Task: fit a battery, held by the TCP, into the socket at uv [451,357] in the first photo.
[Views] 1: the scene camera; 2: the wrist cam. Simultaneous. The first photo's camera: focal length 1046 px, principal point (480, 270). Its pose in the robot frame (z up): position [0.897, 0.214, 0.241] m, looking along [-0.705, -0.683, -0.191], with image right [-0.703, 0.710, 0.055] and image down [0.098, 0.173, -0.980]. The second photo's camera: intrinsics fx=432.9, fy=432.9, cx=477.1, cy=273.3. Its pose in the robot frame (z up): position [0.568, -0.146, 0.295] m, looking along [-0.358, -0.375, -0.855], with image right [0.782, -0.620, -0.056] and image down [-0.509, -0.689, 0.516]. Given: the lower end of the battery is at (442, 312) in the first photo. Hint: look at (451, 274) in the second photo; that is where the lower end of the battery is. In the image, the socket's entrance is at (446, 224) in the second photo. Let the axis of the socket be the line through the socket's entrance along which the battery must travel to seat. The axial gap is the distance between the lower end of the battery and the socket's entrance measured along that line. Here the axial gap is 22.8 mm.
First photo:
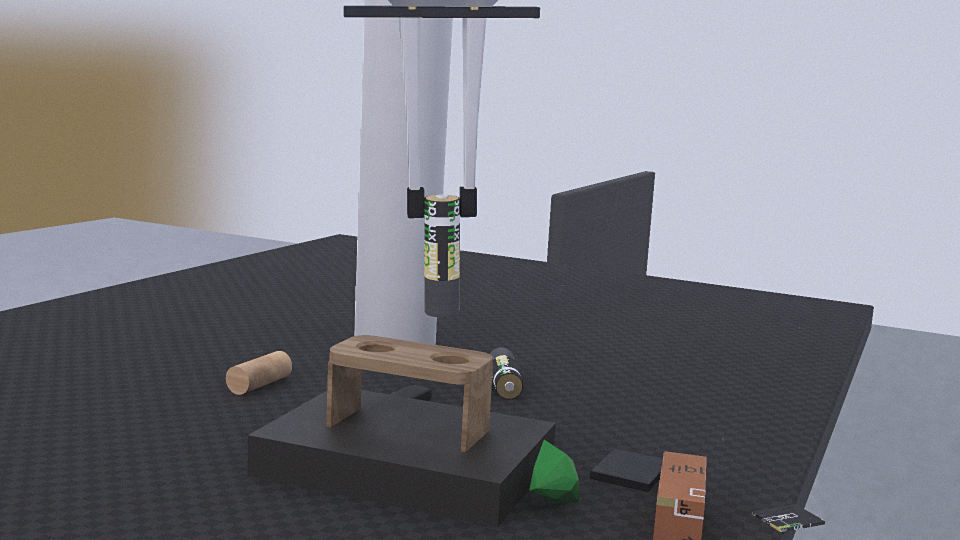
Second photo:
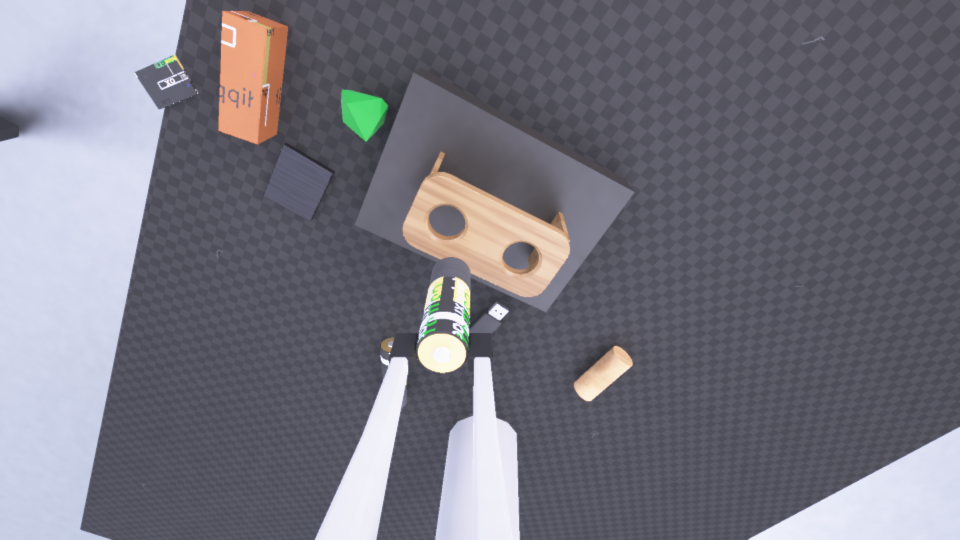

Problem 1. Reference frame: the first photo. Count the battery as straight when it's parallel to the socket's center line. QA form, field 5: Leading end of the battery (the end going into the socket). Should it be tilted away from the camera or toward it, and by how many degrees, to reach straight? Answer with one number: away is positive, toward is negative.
-5°
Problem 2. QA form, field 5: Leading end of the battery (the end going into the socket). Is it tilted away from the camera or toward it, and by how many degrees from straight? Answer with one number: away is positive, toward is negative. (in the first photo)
5°
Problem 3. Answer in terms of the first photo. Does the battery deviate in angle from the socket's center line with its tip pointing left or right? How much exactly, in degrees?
3° right
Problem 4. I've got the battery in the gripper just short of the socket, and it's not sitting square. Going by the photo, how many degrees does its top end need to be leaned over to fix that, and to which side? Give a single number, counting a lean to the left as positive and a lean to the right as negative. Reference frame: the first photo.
-3°
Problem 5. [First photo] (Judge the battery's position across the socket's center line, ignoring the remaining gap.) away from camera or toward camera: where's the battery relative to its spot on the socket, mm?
away from camera, 18.4 mm
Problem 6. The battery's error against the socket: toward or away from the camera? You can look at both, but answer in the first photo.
Away
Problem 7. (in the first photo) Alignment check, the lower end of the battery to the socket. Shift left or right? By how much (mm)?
6.9 mm right
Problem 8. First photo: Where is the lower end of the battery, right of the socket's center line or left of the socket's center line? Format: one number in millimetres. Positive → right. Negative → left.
-6.9
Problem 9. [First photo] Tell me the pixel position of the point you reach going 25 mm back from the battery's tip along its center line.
(442, 272)
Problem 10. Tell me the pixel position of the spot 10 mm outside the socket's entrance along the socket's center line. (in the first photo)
(452, 341)
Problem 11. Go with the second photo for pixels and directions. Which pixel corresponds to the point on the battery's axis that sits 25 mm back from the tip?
(448, 297)
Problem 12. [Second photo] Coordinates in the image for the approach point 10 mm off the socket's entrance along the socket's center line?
(443, 232)
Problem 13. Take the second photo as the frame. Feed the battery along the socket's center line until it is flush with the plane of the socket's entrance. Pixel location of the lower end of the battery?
(455, 254)
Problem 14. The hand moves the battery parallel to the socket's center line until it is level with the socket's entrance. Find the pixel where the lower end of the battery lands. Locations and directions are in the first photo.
(440, 349)
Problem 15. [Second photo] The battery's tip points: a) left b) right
a
